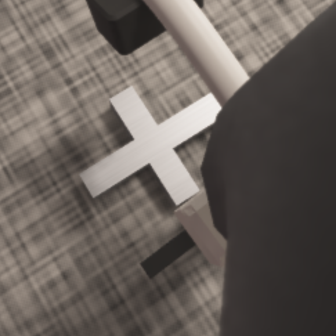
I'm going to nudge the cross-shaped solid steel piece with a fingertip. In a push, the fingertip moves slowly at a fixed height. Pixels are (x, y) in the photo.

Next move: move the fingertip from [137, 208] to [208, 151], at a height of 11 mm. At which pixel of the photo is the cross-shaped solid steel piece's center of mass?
[152, 146]

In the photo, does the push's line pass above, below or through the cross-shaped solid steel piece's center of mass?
Below it

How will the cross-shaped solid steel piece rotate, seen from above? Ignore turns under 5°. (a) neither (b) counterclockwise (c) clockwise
b
